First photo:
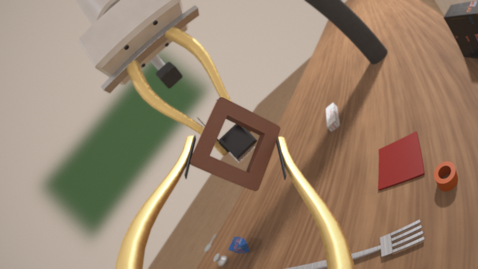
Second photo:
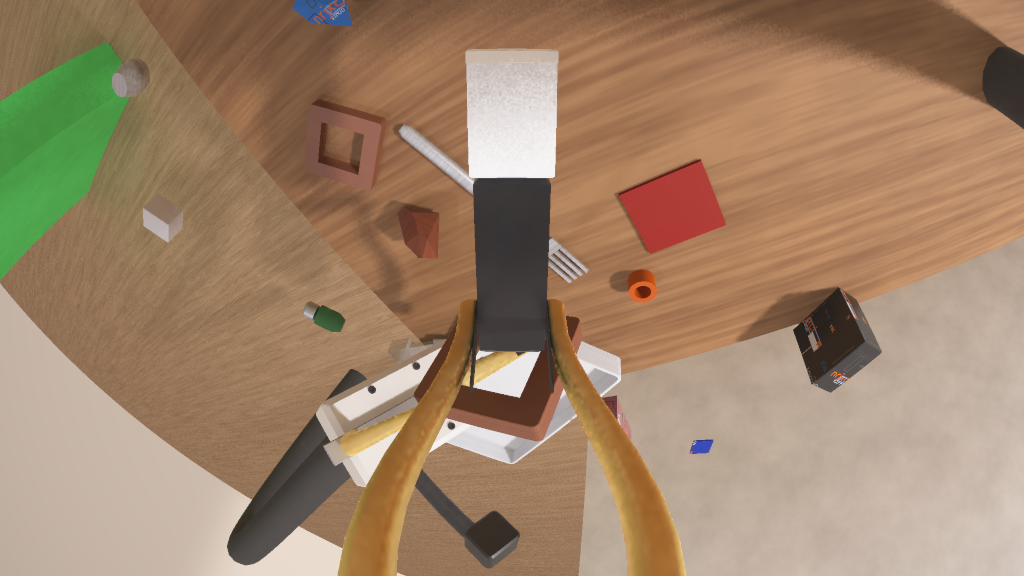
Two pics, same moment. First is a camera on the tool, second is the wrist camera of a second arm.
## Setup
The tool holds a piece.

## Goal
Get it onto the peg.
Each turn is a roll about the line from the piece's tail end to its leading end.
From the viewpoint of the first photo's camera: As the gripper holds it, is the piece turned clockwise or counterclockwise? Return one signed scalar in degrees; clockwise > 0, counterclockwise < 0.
22

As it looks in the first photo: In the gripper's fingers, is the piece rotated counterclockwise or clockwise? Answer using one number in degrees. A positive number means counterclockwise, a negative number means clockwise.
-22

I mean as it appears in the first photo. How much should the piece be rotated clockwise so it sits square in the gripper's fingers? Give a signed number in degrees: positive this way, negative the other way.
-22

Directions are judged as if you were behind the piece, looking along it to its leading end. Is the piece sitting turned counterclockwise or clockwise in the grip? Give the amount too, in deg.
Clockwise, 22°
